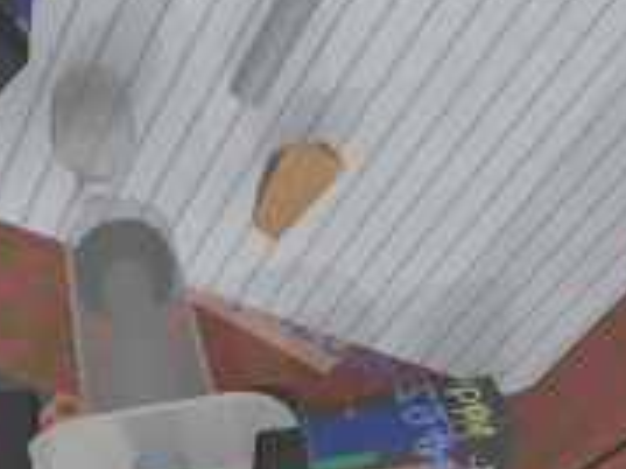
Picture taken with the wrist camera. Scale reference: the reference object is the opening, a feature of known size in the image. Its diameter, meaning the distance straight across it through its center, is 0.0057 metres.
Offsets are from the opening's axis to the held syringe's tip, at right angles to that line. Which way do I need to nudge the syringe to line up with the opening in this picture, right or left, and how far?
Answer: Left, 3 mm
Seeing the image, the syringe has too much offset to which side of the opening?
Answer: The right
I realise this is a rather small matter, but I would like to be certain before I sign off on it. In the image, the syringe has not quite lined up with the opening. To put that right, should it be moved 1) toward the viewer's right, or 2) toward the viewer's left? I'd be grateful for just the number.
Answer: 2
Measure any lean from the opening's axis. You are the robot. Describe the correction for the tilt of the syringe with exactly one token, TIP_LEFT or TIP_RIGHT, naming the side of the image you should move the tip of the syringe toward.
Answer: TIP_RIGHT
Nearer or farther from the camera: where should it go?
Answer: farther
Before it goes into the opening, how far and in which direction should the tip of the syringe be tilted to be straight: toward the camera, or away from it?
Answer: 2.3° toward the camera
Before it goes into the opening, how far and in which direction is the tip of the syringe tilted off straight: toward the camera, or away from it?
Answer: 2.3° away from the camera
